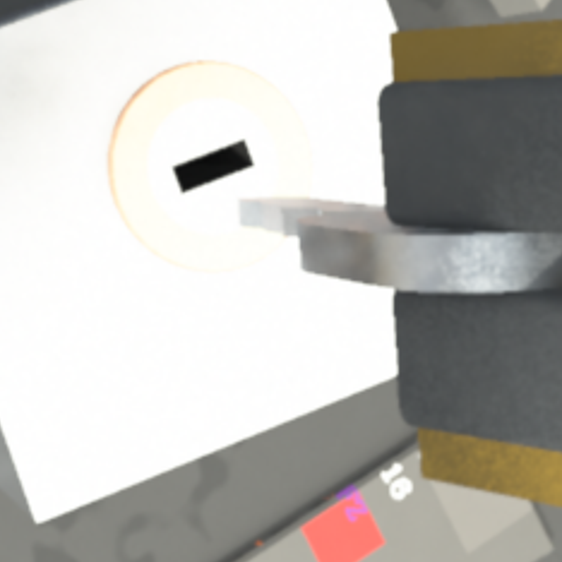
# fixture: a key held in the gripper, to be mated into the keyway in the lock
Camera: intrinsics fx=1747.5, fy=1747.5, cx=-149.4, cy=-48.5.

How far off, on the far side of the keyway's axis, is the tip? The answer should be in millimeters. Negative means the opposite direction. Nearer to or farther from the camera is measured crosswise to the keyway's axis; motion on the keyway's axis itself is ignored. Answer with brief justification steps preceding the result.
Tip at [249, 210], keyway at [213, 166]
Gap along the axis ≈ 21.7 mm
Pushed straight in, it lands at [174, 201]
Its miss has a component of 35.8 px closer to the camera
Scale that way ≈ 9.27 px/mm
Offset = 35.8 / 9.27 = 3.9 mm
Answer: -3.9
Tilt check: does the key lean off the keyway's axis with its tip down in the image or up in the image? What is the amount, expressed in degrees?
0°
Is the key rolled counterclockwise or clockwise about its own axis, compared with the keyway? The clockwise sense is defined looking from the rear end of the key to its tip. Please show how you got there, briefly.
Across its tip, its midline runs from [248, 196] to [249, 224]
Matched to the keyway, that would run from [244, 197] to [253, 223]
So it's rolled about 17° clockwise
Answer: clockwise
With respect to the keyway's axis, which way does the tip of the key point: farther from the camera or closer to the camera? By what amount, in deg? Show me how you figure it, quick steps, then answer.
If it were straight, the key would be seen about 20° from end-on
It's seen about 24° from end-on
Its rear end leans 24 - 20 = 4° farther from the camera, so its tip points closer to the camera
Answer: closer, 4°
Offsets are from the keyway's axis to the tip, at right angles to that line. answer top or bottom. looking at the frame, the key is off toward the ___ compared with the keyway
bottom
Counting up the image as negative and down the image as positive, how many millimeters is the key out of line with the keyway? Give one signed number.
+4.0 mm
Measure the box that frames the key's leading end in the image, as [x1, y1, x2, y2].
[235, 196, 262, 225]
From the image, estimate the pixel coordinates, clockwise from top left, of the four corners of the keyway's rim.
[169, 165], [245, 136], [256, 166], [180, 195]
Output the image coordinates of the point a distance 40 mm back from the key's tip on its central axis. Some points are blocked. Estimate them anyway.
[485, 241]
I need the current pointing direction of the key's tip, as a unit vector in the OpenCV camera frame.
[-0.19, 0.09, 0.98]
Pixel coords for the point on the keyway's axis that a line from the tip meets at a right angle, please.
[291, 170]
